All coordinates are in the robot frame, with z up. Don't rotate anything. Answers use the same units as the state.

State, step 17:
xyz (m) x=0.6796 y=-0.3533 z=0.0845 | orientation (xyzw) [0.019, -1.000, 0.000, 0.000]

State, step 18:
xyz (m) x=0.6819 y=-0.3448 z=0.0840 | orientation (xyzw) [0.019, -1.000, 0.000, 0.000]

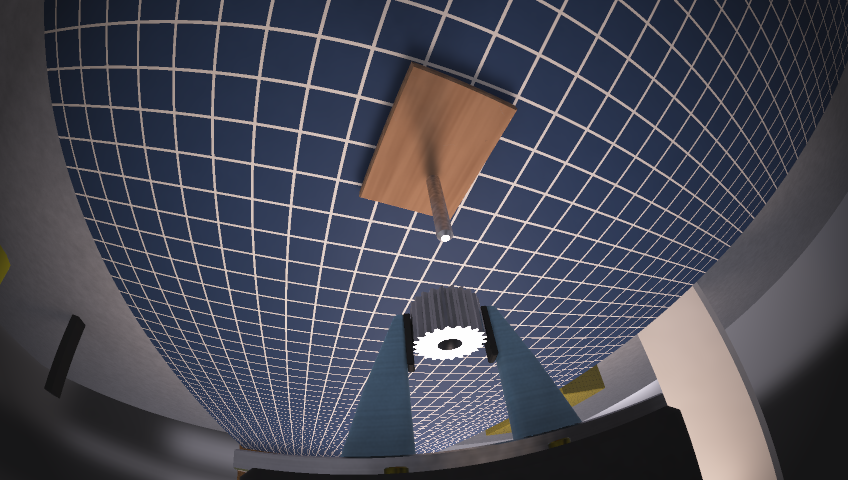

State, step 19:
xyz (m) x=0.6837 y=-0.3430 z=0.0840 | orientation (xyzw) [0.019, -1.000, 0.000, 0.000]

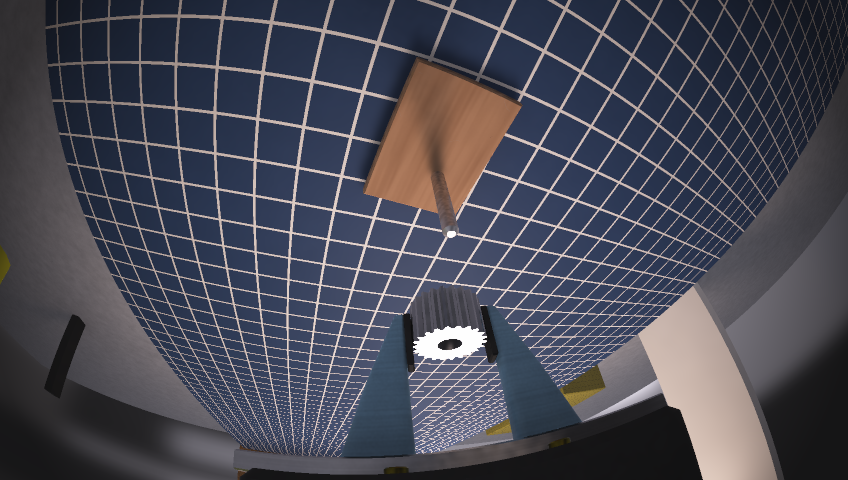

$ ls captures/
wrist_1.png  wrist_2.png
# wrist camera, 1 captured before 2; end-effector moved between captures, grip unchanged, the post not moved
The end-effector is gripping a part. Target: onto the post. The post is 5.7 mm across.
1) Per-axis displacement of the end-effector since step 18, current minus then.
x=0.0018 y=0.0018 z=0.0000
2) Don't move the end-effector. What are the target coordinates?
x=0.6837 y=-0.3430 z=0.0840
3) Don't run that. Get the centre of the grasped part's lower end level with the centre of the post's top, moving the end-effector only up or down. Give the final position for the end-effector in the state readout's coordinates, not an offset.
x=0.6837 y=-0.3430 z=0.0645
